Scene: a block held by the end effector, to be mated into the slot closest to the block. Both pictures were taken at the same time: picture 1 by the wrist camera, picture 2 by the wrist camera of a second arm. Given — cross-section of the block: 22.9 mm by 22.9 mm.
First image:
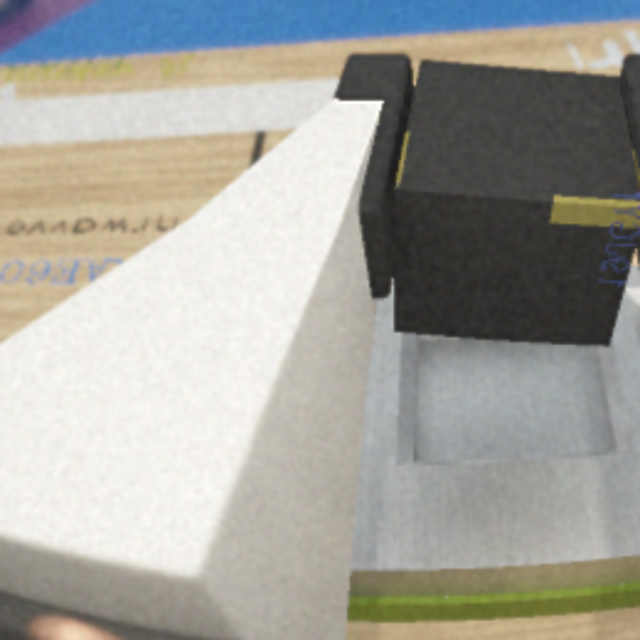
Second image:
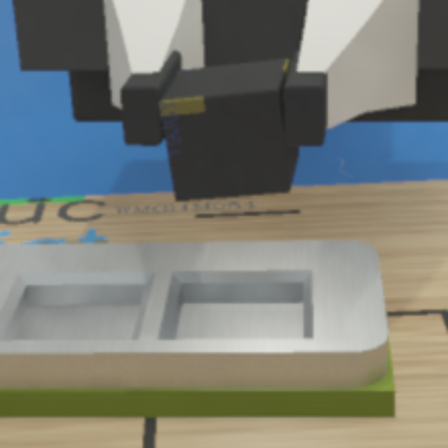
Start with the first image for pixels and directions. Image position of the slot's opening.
[509, 372]

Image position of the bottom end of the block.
[503, 268]

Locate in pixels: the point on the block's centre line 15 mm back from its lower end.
[516, 167]

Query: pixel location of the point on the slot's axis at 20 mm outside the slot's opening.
[508, 271]

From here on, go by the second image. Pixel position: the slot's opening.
[238, 303]

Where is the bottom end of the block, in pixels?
[239, 178]

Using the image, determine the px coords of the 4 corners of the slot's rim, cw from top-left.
[180, 275], [303, 273], [303, 333], [168, 334]

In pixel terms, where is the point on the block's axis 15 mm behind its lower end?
[229, 106]

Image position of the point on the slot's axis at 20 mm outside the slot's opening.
[235, 215]

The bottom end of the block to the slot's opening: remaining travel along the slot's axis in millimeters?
26 mm

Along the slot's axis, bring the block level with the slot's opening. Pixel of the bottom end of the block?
[243, 291]

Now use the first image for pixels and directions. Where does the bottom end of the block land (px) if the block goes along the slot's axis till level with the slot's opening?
[505, 402]

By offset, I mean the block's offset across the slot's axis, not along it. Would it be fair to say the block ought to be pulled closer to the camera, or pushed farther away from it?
pushed

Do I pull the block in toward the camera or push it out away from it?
Push it out away from the camera, 6 mm.

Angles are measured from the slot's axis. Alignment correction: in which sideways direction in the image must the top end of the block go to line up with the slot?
Left

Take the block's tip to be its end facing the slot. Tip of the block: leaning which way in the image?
Left

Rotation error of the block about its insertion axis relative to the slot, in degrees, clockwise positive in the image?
+4

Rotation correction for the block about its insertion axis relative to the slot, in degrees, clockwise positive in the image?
-4

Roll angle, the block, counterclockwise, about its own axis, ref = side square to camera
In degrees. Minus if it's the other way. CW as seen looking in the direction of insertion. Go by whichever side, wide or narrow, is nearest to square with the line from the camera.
4

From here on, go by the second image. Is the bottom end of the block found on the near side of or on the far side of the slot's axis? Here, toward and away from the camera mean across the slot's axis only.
far side

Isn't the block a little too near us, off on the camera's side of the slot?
No
